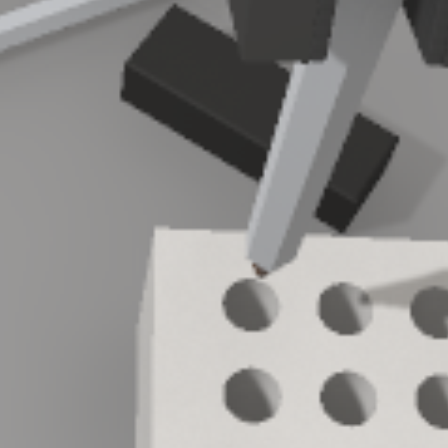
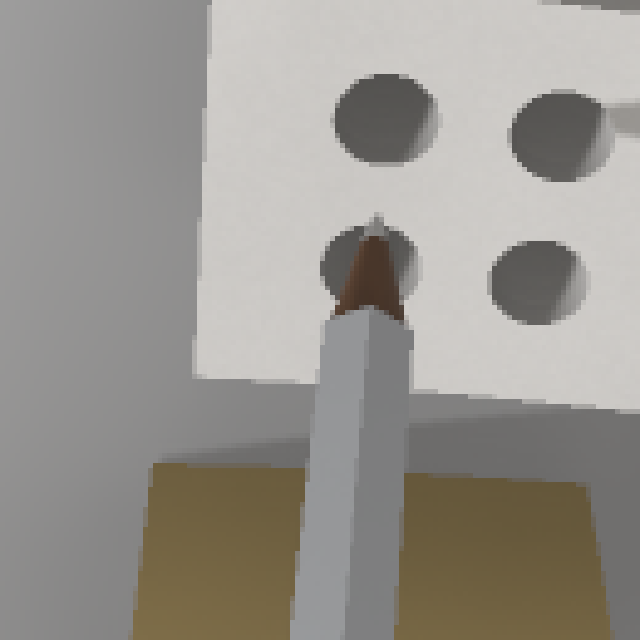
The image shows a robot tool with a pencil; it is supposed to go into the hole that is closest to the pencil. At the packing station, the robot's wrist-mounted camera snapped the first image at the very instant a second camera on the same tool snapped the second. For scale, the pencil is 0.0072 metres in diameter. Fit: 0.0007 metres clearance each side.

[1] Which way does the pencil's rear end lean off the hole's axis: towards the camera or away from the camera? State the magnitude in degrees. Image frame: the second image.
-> 9.6° away
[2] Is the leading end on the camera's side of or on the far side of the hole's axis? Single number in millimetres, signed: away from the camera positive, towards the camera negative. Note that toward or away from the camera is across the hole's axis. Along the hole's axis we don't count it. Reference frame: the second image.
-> 2
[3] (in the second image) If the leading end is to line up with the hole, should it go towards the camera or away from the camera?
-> Towards
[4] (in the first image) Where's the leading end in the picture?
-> (259, 276)
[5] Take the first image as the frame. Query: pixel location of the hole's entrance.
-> (251, 305)
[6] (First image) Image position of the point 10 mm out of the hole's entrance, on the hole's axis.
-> (260, 277)
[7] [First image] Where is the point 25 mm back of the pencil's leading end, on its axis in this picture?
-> (277, 226)
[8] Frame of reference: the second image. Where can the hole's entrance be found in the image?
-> (386, 120)
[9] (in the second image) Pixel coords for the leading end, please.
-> (377, 217)
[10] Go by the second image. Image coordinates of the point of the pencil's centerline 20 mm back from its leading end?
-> (363, 381)
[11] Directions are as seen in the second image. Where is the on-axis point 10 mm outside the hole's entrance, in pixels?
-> (389, 169)
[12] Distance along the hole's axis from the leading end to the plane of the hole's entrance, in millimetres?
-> 15 mm
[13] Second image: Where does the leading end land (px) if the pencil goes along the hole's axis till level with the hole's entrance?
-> (373, 142)
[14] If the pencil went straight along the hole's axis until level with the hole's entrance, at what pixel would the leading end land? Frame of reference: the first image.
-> (245, 317)
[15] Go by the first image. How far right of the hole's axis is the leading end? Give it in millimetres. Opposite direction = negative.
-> 0
